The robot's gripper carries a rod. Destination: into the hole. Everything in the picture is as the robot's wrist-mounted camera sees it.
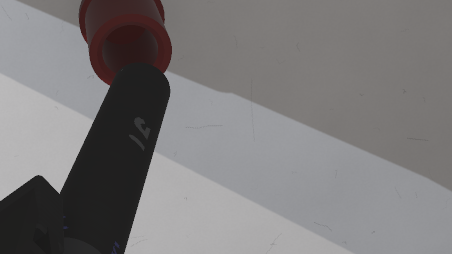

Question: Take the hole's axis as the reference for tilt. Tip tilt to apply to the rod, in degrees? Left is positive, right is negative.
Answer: +15°
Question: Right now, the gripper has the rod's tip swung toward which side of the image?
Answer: Right
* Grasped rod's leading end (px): (141, 89)
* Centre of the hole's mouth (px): (130, 53)
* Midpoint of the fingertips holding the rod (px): (67, 248)
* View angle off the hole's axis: 23°
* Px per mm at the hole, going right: 3.3
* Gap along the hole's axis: 0.026 m
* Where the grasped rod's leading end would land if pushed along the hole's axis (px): (131, 52)
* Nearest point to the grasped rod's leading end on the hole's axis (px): (140, 90)
